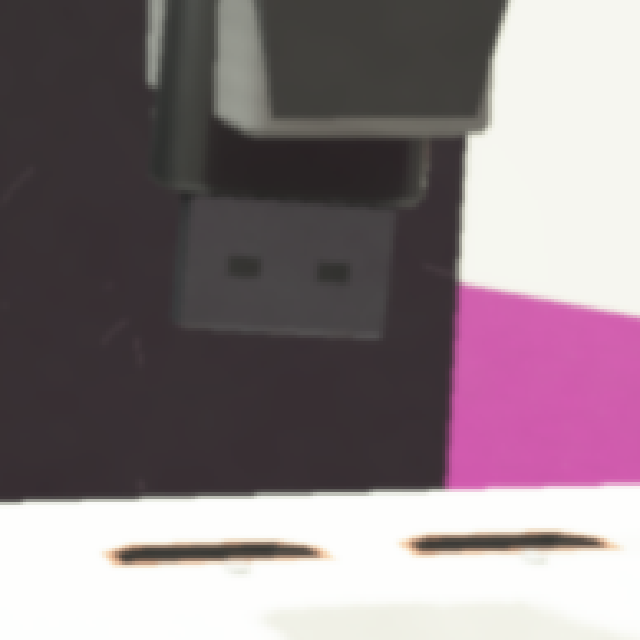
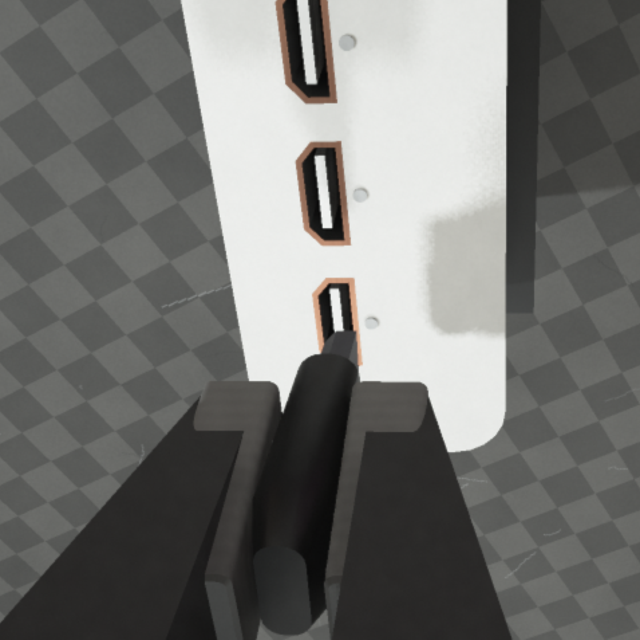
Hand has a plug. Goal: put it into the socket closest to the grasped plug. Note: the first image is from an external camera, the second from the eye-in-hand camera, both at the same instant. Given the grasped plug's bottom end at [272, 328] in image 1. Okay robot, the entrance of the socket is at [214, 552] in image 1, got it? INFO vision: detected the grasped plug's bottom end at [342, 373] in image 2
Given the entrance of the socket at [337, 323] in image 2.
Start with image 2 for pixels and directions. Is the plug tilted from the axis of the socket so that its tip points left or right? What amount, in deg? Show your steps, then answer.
Tip at [342, 373]
30 mm back along its center line: [301, 523]
If it were straight, that would be at [313, 536]
The difference has a component of 13.5 px left
At about 9.08 px/mm, that's 13.5 / 9.08 = 1.5 mm
Its tail end leans asin(1.5 / 30) = 3° that way, so its tip points right
Answer: 3° right
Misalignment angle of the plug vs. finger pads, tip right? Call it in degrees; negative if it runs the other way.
3
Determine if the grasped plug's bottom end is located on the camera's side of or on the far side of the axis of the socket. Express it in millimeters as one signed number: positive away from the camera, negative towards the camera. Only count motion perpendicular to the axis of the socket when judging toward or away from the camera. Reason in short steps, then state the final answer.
Image 2: tip at [342, 373], socket at [337, 323]
Image 1: tip at [272, 328], socket at [214, 552]
Let g be the gap along the axis, d the offset away from image 2's camera, and s the offset to the right in image 2
s ≈ 2.2 mm
In image 2 it looks 6.6 mm out along the axis: 0.57 g + 0.82 d - 0.01 s = 6.6
In image 1 it looks 15.1 mm out along the axis: 0.97 g - 0.01 d - 0.25 s = 15.1
Solving: g = 16.1 mm, d = -3.1 mm
Answer: -3.1
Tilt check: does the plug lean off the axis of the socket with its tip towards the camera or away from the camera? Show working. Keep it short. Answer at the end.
If it were straight, the plug would be seen about 38° from end-on
It's seen about 35° from end-on
Its tail end leans 38 - 35 = 3° towards the camera, so its tip points away from the camera
Answer: Away
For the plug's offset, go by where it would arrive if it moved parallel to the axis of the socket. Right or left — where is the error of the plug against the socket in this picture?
Right
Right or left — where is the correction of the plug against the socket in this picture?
Left
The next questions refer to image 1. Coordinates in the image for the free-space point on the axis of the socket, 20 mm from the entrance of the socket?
[226, 265]
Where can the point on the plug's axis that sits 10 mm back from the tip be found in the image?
[287, 179]
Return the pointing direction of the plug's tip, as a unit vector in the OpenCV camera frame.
[-0.09, 0.98, 0.16]
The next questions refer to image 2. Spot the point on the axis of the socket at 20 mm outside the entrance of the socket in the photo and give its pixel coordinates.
[319, 406]
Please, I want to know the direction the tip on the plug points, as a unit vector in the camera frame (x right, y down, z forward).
[0.07, -0.50, 0.86]
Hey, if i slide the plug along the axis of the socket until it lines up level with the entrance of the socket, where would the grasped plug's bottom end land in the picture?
[354, 309]
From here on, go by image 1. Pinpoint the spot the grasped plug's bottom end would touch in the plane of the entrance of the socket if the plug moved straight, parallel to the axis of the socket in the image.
[261, 561]
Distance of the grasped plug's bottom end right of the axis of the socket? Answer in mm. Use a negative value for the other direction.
3.3
